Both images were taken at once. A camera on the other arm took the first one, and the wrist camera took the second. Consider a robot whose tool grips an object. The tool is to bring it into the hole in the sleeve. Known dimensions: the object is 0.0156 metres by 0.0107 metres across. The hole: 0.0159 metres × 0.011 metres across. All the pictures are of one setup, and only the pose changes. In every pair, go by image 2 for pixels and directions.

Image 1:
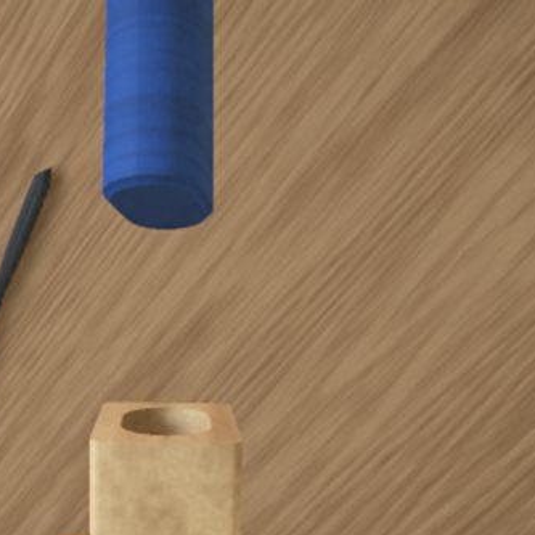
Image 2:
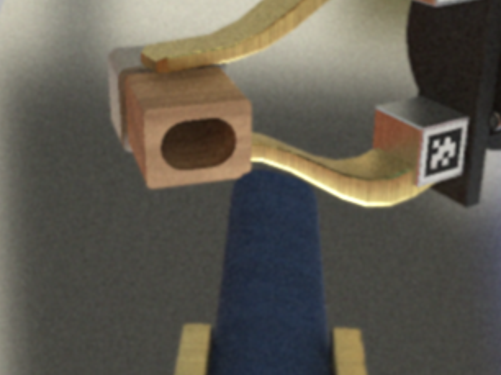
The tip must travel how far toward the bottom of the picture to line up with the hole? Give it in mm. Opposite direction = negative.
-1
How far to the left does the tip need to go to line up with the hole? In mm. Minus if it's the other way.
+8
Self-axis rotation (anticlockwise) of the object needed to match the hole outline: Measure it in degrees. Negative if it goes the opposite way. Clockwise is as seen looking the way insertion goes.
+17.0
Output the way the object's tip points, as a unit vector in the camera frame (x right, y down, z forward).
[0.06, -0.44, 0.90]

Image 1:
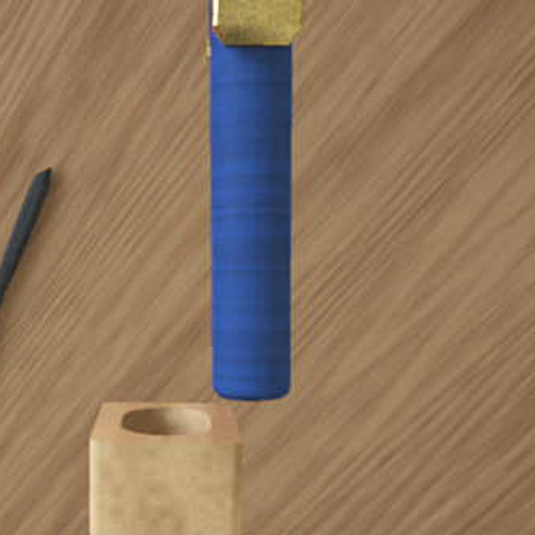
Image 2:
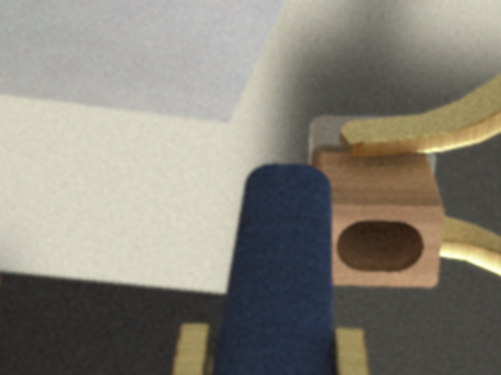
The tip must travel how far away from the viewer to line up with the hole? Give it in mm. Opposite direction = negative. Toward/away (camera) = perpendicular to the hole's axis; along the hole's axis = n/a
+14
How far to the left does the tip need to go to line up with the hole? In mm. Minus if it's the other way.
-16
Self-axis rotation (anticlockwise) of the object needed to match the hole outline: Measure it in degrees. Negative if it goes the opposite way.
+0.7
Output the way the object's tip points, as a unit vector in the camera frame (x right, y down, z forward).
[0.11, -0.48, 0.87]

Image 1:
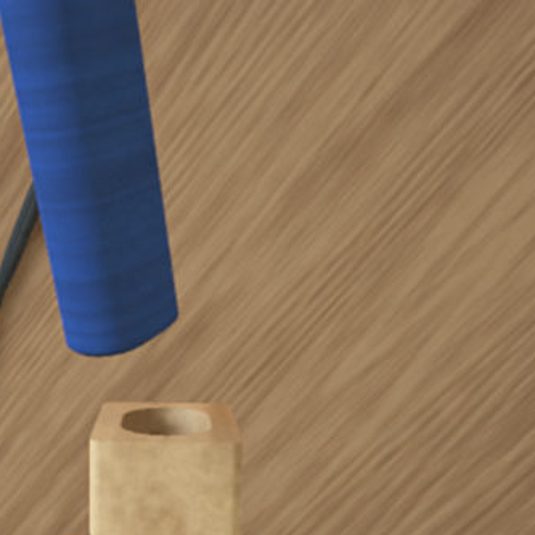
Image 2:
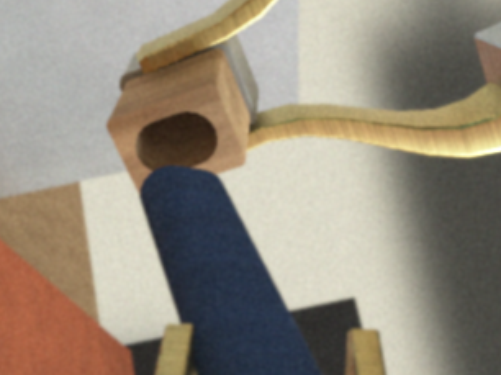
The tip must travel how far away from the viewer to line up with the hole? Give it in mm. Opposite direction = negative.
-4
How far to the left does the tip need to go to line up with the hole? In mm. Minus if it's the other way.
+3
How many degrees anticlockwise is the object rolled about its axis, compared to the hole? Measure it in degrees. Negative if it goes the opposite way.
-36.9
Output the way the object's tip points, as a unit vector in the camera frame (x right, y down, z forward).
[-0.24, -0.46, 0.85]
